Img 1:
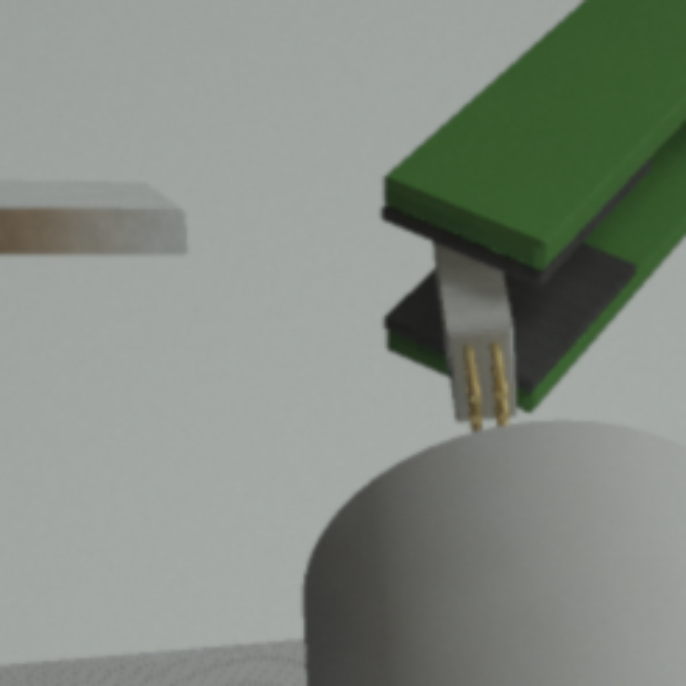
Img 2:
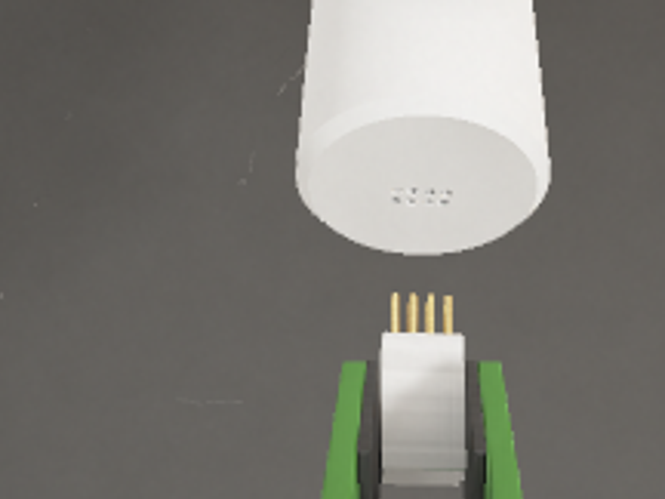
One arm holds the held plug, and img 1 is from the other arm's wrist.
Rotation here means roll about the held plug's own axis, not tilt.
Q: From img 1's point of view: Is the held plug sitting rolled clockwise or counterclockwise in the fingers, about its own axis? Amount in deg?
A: counterclockwise, 5°
